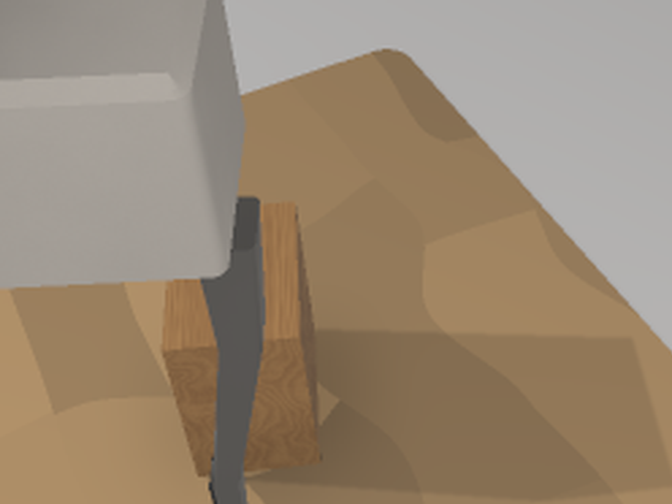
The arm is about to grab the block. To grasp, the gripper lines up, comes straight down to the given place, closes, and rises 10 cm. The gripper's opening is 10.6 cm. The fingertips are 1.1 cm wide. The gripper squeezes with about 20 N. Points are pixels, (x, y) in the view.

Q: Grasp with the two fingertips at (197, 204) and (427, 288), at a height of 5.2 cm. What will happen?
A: It slips out as the fingers close.
